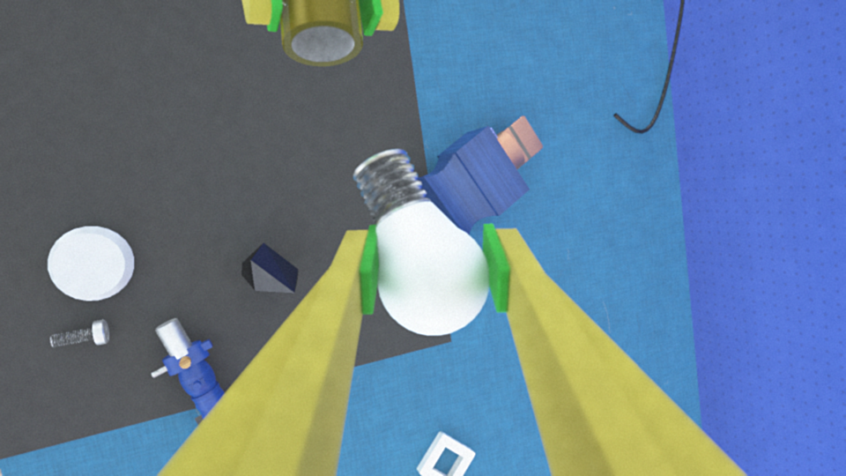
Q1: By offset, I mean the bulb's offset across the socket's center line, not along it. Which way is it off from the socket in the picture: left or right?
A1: Right
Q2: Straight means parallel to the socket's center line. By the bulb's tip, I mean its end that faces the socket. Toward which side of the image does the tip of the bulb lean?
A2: Left
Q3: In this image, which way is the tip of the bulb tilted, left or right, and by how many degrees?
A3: Left, 17 degrees
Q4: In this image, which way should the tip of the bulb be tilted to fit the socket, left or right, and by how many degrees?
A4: Right, 17 degrees
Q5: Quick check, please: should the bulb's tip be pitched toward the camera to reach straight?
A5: Yes
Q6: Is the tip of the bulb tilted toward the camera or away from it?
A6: away
